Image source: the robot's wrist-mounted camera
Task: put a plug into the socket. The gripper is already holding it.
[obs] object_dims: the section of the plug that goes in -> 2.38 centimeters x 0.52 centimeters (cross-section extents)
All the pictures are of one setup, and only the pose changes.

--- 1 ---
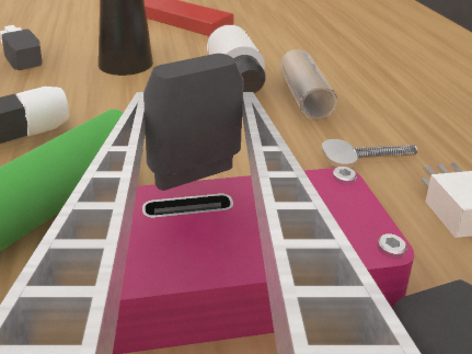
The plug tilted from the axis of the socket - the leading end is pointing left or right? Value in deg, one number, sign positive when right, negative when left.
0
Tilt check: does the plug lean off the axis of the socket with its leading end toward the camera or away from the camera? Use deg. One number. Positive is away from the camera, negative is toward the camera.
0
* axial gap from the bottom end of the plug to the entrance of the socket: 7.2 mm

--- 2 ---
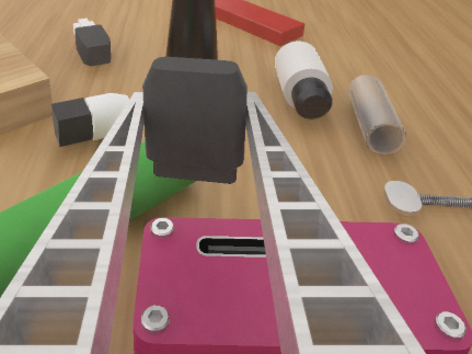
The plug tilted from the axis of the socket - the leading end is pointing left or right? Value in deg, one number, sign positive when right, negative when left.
2
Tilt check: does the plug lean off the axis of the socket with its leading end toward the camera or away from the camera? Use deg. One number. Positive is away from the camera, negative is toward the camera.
-3
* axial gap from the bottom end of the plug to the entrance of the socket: 17.6 mm

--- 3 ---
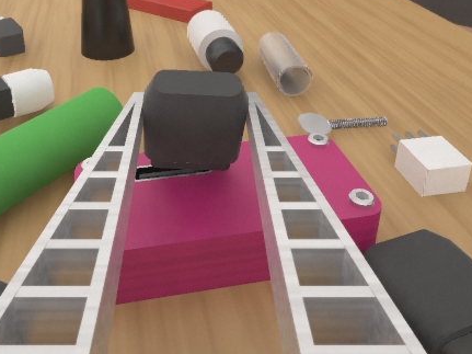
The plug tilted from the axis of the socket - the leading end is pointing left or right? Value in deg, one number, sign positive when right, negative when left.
-3
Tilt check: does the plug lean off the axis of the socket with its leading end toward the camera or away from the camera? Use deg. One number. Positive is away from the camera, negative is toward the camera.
20
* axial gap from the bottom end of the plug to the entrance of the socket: 2.2 mm

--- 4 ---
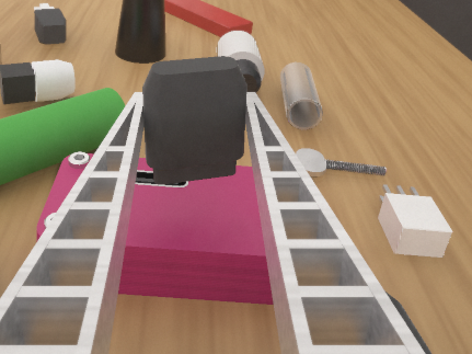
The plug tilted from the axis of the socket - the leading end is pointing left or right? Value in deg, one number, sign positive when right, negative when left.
6
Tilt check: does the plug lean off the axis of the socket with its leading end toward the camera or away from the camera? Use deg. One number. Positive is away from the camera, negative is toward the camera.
0
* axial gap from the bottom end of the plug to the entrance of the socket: 12.6 mm

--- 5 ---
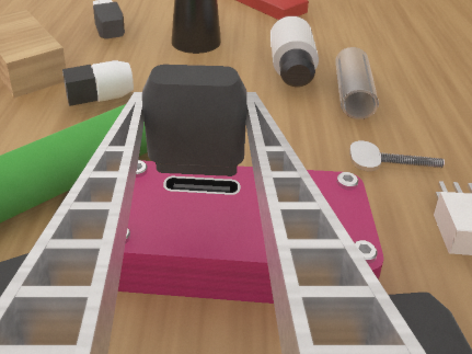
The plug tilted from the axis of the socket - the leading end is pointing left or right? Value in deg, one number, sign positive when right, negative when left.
1
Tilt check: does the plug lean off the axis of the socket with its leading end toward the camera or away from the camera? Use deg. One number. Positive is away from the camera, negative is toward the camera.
6
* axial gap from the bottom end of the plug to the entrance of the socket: 20.1 mm

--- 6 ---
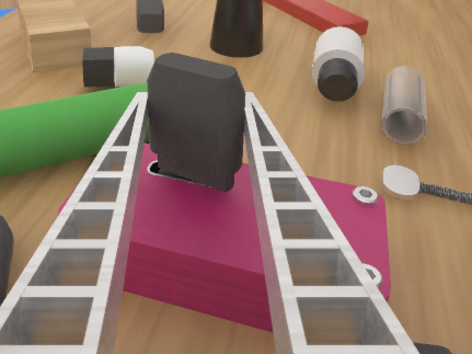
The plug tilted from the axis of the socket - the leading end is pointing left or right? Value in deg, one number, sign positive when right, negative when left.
2
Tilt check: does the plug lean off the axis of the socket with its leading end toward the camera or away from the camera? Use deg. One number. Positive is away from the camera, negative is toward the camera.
0
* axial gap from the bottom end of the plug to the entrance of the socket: 1.5 mm

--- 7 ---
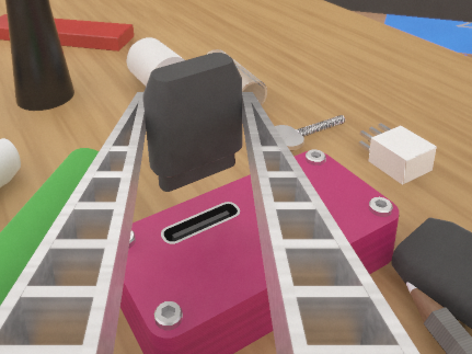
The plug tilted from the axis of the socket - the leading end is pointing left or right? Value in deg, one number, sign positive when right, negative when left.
0
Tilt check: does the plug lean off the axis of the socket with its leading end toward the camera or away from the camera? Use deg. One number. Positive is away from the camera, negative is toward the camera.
0
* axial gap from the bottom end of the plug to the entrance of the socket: 17.7 mm

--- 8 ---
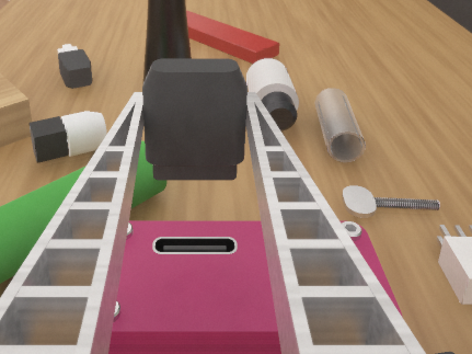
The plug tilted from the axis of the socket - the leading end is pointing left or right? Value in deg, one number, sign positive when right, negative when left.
0
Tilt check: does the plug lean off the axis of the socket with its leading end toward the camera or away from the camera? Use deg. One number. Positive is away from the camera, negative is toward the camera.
0
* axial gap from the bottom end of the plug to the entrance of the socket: 26.1 mm
